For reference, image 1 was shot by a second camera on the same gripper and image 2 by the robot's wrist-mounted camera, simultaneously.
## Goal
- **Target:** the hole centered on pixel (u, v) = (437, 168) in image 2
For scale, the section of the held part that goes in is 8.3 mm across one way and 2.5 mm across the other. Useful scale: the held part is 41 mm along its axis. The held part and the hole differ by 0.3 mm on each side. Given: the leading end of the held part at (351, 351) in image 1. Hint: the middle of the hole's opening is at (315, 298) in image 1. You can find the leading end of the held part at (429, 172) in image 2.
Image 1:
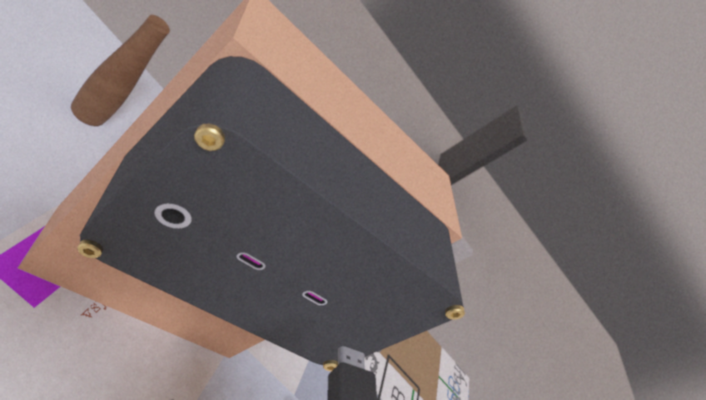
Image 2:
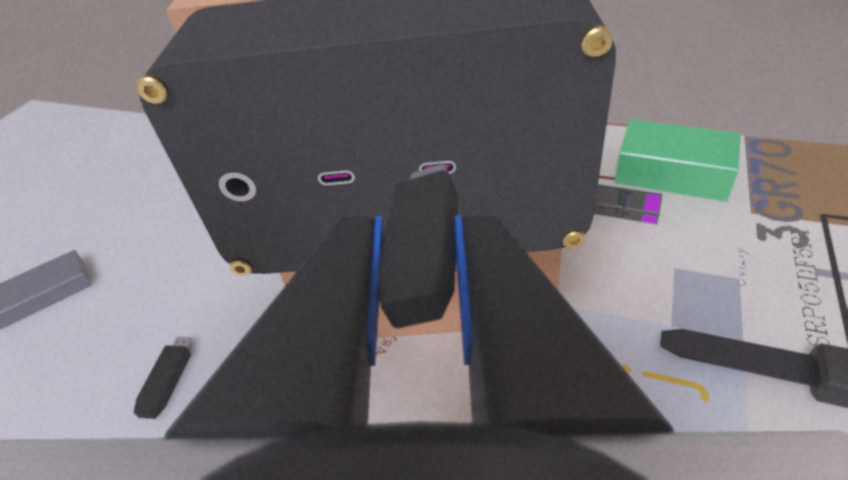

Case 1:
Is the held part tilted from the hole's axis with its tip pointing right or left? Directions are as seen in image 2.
Right

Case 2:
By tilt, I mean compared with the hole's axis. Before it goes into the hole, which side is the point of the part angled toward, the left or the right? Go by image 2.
It's angled toward the right.

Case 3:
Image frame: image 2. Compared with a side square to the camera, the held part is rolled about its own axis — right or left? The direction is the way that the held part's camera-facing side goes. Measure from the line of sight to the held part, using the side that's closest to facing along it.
Left

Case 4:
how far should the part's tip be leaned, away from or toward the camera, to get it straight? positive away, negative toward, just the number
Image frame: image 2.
-5.4°

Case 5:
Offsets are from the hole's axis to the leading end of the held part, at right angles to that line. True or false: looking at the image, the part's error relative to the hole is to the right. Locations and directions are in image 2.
False

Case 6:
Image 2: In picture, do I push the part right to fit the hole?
Yes

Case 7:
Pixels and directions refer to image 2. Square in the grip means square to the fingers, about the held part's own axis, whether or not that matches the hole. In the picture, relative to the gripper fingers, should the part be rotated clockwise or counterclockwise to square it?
It should be rotated clockwise.

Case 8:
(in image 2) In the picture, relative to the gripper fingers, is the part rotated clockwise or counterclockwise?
It's rotated counterclockwise.

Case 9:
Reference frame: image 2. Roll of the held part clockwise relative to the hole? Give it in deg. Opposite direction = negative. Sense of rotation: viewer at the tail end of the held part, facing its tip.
-15.5

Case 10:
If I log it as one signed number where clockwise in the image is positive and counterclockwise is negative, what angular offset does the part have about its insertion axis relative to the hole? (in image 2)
-15.5°

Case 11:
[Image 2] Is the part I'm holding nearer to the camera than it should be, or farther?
It's nearer than it should be.
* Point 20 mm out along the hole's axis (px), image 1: (310, 352)
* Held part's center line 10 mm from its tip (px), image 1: (352, 383)
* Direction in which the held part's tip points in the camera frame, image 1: [-0.02, -0.61, 0.79]
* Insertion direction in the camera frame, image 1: [0.01, -0.70, 0.71]
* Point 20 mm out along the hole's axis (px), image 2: (440, 217)
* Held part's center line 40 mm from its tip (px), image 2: (412, 307)
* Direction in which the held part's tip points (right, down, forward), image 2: [0.07, -0.62, 0.78]
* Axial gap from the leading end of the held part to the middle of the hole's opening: 26 mm
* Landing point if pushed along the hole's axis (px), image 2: (426, 108)
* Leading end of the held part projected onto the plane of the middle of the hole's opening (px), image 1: (352, 275)
